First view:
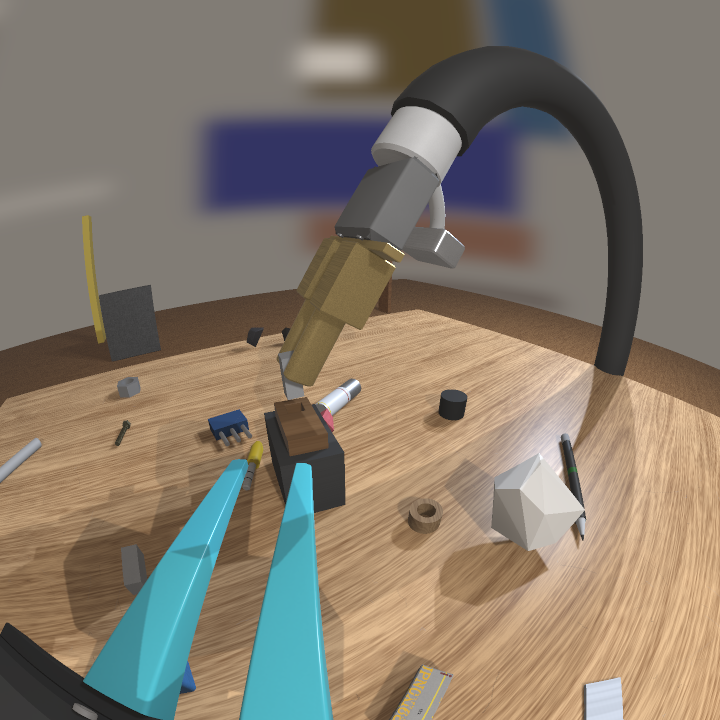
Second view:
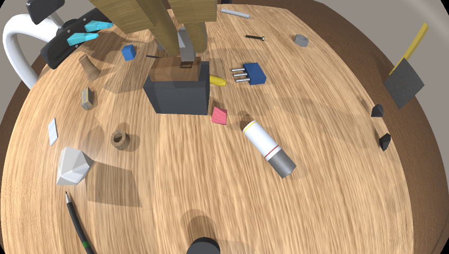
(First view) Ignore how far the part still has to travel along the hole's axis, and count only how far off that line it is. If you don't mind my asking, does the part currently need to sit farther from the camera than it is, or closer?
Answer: closer
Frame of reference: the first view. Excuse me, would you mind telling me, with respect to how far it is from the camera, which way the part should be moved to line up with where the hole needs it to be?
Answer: Nearer the camera
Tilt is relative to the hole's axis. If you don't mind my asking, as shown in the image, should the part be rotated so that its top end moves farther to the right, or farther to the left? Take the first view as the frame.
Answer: Its top end should move 3° farther to the right.
